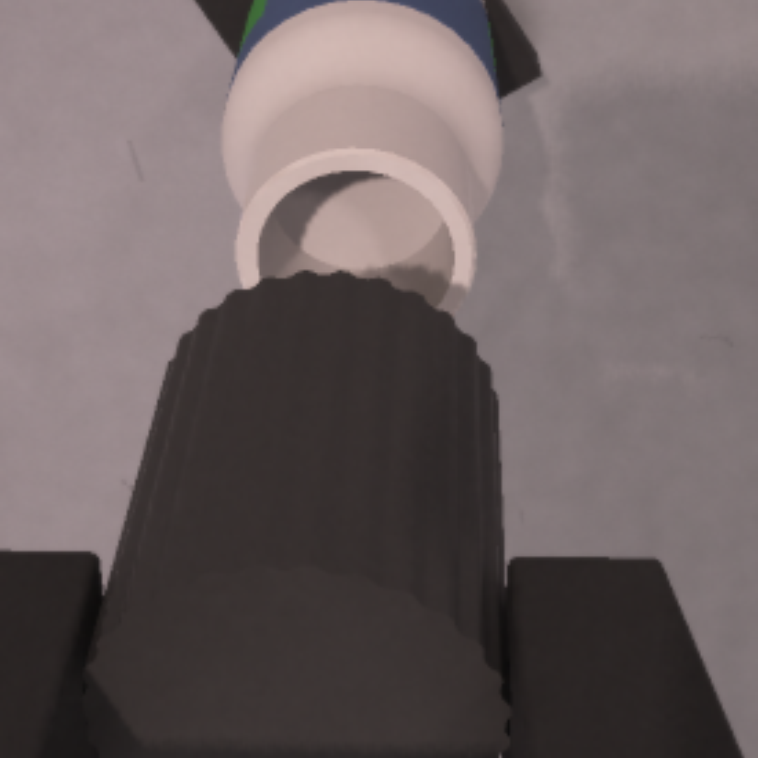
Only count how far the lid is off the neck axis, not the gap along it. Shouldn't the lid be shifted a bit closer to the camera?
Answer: Yes
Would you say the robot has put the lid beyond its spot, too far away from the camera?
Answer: Yes
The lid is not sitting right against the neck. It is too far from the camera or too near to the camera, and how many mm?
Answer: Too far from the camera, by 3.4 mm.
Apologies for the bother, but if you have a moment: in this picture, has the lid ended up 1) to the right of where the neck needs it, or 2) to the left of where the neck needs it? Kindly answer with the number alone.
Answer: 2
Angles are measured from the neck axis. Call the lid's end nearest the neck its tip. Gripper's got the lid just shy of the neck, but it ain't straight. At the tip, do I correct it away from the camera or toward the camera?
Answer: Away
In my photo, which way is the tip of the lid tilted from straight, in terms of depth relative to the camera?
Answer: Toward the camera
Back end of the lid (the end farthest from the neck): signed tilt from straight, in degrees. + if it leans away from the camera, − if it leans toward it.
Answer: 3°
